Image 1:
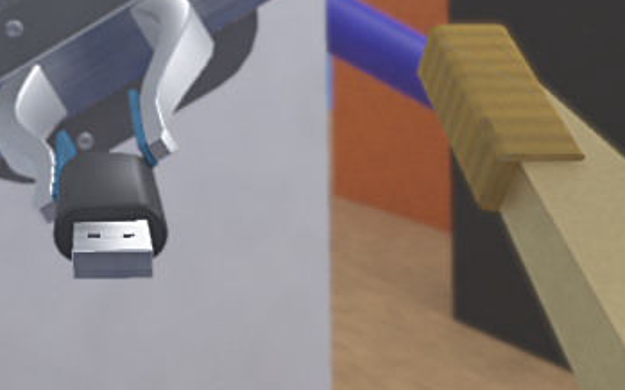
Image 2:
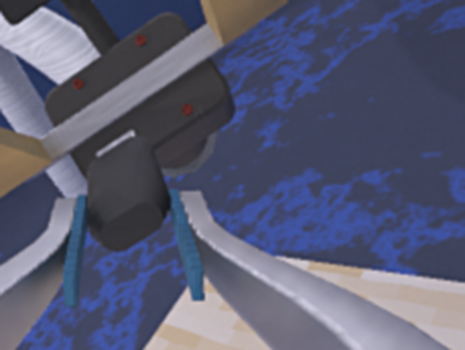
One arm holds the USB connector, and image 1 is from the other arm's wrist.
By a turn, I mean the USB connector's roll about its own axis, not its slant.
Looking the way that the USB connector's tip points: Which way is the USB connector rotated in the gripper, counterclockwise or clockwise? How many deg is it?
Counterclockwise, 30.2°
